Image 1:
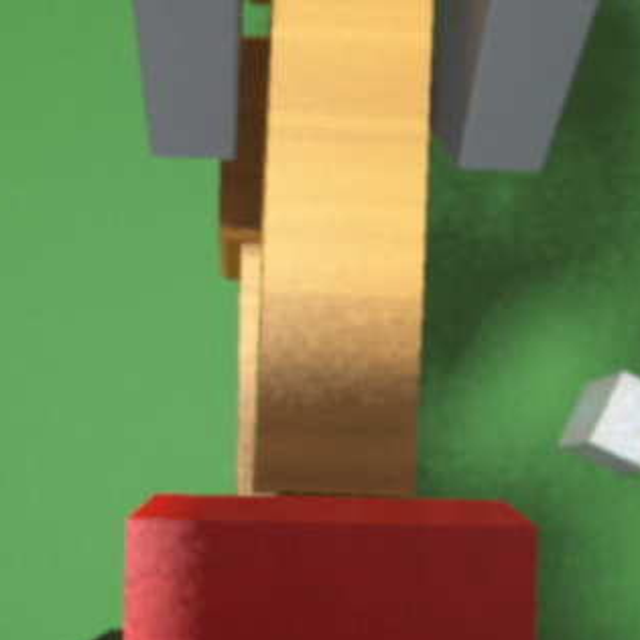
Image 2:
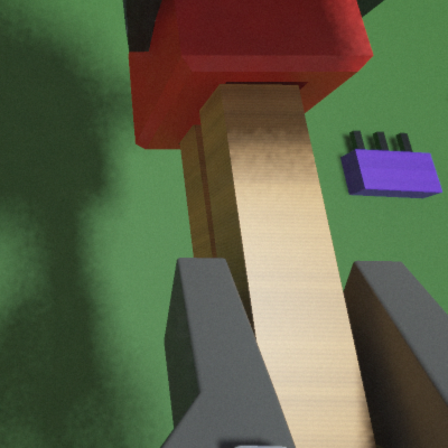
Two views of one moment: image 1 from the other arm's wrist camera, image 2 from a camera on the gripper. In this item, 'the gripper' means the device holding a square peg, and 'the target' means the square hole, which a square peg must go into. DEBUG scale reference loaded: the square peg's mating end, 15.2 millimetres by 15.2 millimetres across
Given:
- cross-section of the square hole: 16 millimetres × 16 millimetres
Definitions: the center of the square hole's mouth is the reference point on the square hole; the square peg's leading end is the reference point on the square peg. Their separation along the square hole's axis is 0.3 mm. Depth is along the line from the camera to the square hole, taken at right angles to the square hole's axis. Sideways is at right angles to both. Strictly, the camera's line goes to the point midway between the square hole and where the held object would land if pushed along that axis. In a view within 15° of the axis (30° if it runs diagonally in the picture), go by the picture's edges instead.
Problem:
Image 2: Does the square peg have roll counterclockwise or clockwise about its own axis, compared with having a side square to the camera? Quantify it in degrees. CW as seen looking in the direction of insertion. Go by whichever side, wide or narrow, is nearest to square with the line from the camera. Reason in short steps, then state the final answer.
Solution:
Across its tip, its midline runs from (208, 98) to (282, 99)
Square to the camera, that would run from (207, 103) to (285, 94)
So it's rolled about 22° clockwise
So: 22° clockwise

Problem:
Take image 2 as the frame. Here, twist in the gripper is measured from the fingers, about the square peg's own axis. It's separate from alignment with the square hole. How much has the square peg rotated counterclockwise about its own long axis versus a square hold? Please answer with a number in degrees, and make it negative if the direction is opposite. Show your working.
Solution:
Across its tip, its midline runs from (208, 98) to (282, 99)
Square in the fingers, that would run from (208, 98) to (282, 99)
So it's rolled about 0°
So: 0

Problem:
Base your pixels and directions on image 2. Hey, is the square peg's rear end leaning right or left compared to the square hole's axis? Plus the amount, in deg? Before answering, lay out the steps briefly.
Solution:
Tip at (245, 98)
50 mm back along its center line: (292, 383)
If it were straight, that would be at (298, 383)
The difference has a component of 5.9 px left
At about 6.6 px/mm, that's 5.9 / 6.6 = 0.9 mm
Its rear end leans asin(0.9 / 50) = 1° that way, so its tip points right
So: 1° left

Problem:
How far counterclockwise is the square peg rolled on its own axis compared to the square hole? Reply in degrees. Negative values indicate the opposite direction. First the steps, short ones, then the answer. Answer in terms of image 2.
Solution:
Across its tip, its midline runs from (208, 98) to (282, 99)
Matched to the square hole, that would run from (208, 98) to (282, 99)
So it's rolled about 0°
So: 0

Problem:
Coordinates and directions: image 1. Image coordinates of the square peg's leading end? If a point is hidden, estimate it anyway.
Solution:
(326, 494)

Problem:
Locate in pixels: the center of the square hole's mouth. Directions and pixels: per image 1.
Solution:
(311, 496)

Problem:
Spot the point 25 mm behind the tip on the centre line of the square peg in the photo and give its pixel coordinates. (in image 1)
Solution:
(334, 256)

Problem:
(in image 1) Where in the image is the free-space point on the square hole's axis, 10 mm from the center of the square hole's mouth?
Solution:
(312, 401)

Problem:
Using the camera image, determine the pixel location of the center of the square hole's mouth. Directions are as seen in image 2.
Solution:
(253, 97)

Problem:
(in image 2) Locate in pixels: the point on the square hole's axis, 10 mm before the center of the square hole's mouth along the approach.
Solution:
(262, 144)

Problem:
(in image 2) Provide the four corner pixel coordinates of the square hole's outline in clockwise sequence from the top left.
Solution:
(226, 81), (309, 81), (276, 110), (204, 110)

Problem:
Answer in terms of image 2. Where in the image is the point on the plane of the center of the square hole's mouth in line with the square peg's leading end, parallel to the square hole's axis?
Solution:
(245, 97)

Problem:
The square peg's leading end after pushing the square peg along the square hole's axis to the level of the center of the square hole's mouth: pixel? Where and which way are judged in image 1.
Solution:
(326, 497)
